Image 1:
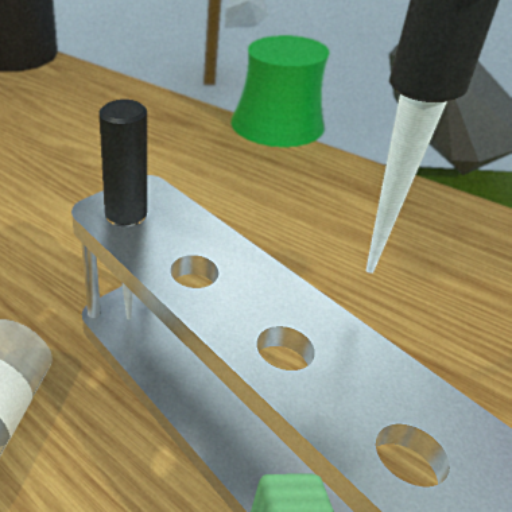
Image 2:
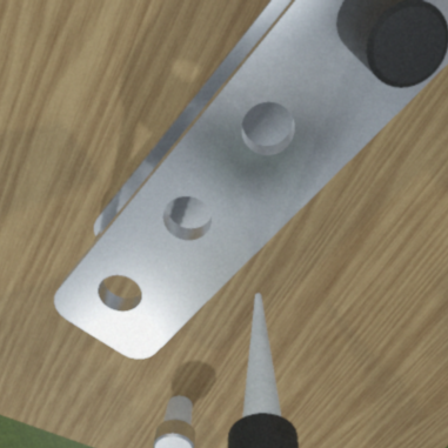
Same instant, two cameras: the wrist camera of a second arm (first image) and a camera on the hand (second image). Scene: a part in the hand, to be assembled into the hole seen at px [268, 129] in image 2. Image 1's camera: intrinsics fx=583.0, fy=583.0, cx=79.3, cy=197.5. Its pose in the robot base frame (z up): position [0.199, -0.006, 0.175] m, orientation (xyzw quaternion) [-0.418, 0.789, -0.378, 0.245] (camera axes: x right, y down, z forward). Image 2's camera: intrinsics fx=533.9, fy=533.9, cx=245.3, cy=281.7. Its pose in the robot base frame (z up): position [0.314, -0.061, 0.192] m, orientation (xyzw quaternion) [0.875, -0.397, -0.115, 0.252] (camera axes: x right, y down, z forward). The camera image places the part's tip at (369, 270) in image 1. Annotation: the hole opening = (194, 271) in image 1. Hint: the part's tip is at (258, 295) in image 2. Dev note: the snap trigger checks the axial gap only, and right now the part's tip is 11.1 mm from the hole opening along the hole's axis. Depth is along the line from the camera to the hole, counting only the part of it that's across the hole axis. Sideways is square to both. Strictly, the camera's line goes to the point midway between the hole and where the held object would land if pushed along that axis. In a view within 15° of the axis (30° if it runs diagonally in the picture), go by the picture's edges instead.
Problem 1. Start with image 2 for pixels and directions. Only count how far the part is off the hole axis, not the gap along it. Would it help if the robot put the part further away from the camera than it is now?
No
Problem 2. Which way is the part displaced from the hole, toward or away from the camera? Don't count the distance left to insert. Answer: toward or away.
away
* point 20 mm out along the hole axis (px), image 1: (197, 216)
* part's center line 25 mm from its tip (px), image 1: (394, 189)
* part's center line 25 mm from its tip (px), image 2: (260, 353)
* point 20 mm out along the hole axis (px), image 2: (271, 155)
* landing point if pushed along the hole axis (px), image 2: (257, 275)
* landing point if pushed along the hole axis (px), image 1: (360, 301)
